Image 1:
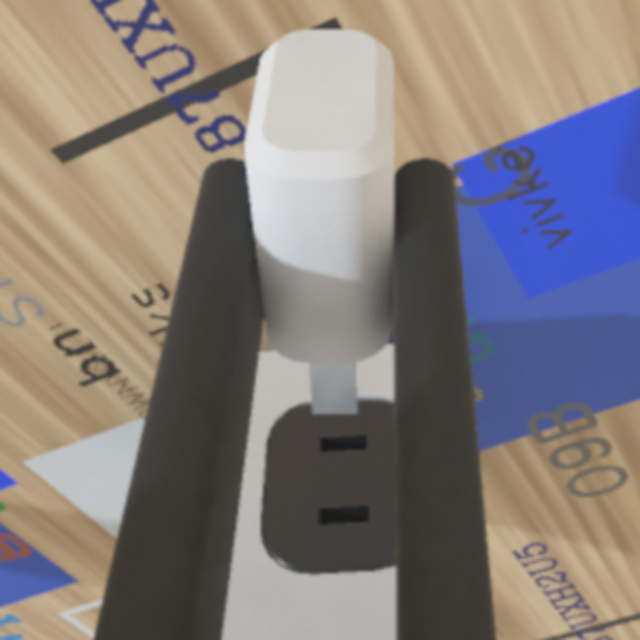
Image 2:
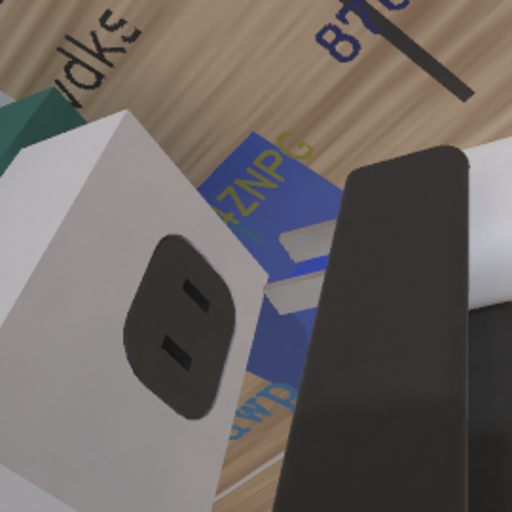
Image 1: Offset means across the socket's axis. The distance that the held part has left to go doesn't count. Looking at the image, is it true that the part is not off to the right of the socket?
No

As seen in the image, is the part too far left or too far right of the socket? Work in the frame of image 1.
Too far right

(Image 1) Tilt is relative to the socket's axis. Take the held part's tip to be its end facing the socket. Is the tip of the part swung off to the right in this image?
No.

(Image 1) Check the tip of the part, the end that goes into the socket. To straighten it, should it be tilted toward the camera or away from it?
Toward the camera

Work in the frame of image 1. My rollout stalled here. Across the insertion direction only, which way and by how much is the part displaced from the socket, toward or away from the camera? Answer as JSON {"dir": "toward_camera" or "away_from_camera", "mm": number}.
{"dir": "away_from_camera", "mm": 6}
